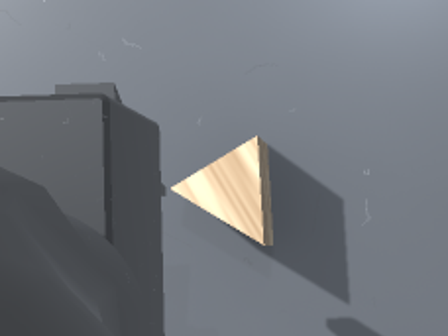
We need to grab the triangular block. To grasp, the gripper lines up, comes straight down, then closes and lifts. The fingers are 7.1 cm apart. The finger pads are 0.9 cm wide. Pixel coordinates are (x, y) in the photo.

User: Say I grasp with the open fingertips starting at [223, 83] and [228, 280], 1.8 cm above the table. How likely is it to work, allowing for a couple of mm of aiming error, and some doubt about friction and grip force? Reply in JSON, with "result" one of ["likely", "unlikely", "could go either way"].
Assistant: {"result": "could go either way"}
